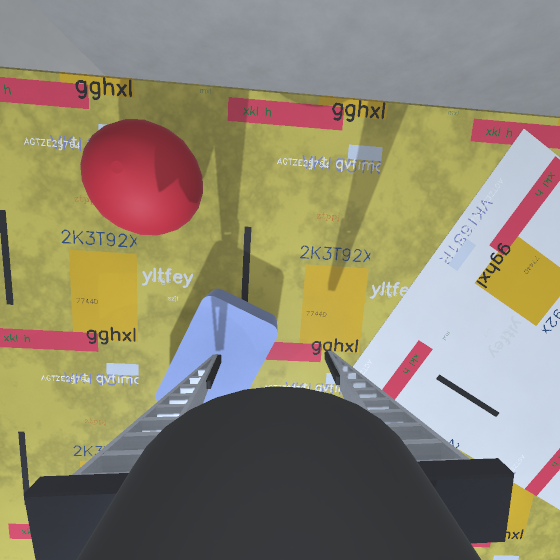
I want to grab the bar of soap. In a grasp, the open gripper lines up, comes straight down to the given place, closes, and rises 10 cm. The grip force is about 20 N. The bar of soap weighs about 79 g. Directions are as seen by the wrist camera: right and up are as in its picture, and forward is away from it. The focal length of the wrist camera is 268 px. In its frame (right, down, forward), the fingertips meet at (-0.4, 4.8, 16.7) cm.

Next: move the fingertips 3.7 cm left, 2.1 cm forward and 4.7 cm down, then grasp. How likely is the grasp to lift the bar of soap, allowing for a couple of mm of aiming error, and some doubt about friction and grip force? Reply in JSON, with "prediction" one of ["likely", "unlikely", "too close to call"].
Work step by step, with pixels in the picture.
Open fingertips: (175, 417) and (267, 414)
Their height above the table: 1.3 cm
Way in: clear.
The fingers overlap it by 1.0 cm from their tips.
They meet a corner or a slope.
That's too steep for friction to hold.
Answer: {"prediction": "unlikely"}
